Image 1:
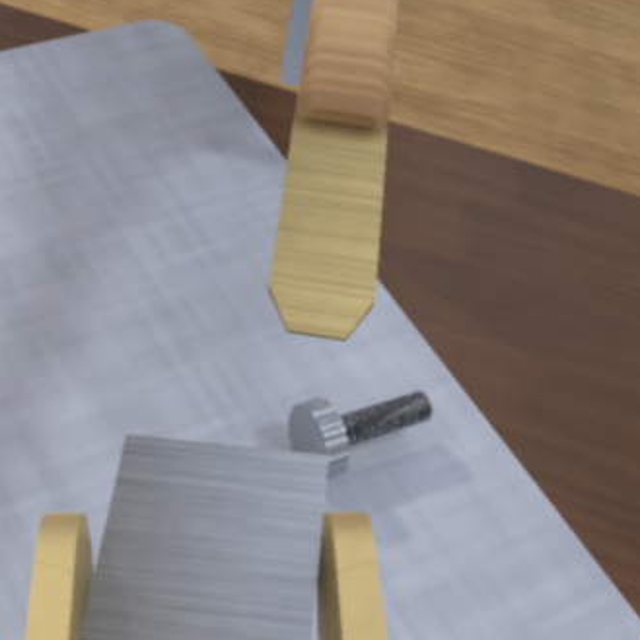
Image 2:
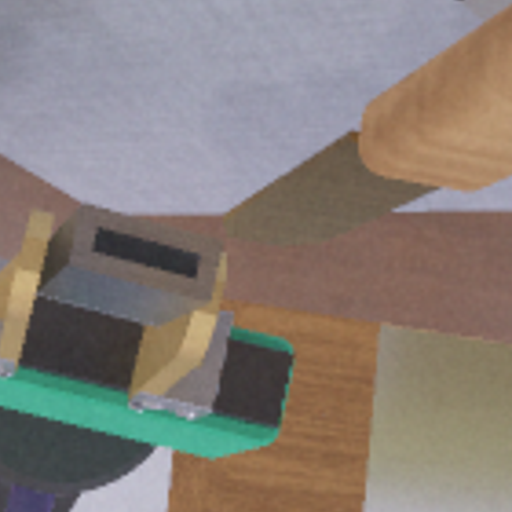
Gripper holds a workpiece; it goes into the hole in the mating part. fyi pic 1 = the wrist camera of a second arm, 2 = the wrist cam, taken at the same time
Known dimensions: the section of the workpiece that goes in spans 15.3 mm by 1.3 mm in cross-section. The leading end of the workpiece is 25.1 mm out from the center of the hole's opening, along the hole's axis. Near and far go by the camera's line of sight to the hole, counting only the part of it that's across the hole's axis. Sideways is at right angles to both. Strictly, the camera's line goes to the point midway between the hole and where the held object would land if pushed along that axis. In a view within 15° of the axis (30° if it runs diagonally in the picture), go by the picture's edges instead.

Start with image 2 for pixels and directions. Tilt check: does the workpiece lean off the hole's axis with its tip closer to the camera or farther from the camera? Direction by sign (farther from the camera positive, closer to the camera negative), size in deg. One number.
0
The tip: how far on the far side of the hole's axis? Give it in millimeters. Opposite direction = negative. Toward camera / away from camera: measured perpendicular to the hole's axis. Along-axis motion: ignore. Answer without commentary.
6.2
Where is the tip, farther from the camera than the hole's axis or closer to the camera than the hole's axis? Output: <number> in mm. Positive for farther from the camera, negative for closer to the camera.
6.2
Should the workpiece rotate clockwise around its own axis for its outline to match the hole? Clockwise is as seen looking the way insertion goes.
yes
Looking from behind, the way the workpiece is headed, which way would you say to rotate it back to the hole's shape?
Clockwise.
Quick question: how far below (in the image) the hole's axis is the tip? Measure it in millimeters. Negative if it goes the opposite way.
7.2
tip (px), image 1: (316, 335)
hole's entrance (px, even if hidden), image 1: (225, 472)
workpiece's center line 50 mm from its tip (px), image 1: (341, 115)
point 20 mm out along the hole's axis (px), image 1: (244, 358)
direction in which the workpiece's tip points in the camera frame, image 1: [-0.15, 0.83, -0.54]
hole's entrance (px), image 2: (146, 252)
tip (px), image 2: (254, 239)
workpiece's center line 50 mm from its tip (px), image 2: (431, 141)
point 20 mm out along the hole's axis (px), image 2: (183, 227)
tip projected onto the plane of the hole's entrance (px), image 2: (199, 270)
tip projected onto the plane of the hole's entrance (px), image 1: (300, 478)
